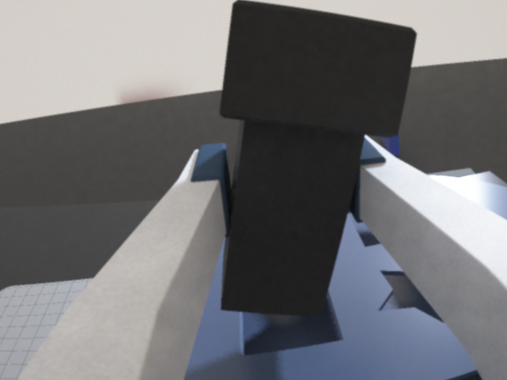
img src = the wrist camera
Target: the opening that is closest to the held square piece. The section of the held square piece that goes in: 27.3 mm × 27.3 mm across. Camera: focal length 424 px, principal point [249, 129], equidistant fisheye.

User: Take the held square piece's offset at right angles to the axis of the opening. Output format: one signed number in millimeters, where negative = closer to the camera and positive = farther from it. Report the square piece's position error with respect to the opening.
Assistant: -1.0
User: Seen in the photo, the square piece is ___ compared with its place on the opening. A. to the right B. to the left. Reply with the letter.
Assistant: B
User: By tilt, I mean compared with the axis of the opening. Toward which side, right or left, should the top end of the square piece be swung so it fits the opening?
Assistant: left
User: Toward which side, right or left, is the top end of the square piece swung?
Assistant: right
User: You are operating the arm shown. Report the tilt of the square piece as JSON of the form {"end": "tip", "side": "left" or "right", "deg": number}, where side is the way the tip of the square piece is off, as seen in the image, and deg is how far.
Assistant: {"end": "tip", "side": "left", "deg": 16}
